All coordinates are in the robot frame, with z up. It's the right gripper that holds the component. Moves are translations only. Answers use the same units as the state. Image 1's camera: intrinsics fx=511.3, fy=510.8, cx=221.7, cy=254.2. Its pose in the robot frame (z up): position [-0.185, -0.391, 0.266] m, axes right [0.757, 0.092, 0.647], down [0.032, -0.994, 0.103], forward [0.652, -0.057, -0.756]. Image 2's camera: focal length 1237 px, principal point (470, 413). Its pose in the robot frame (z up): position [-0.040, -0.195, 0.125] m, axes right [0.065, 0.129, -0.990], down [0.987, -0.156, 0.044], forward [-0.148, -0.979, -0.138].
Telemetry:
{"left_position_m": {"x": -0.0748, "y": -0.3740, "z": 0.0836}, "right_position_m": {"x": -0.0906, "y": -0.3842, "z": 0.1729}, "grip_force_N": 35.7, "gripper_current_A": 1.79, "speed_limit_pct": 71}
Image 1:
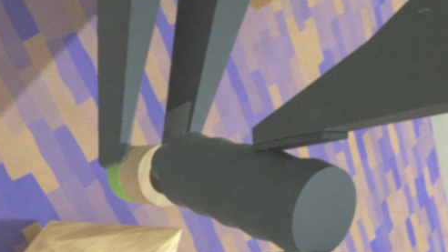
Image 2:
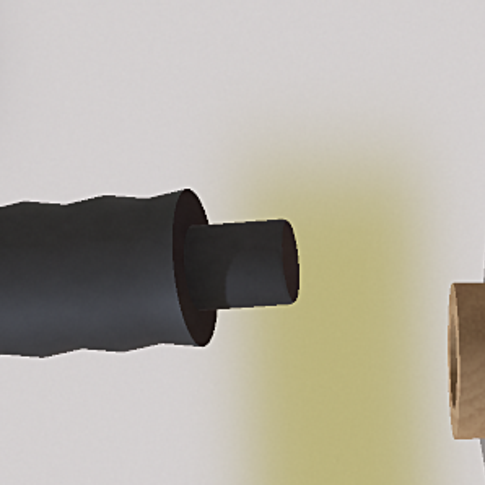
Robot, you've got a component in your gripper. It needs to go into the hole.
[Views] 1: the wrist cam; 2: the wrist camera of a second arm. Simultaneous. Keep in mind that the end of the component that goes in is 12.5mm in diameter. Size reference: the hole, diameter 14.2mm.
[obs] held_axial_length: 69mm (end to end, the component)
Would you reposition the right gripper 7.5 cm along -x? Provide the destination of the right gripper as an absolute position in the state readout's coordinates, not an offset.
{"x": -0.1656, "y": -0.3842, "z": 0.1729}
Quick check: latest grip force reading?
35.7 N
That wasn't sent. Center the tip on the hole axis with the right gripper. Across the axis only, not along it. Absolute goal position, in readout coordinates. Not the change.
{"x": -0.0760, "y": -0.3872, "z": 0.1733}
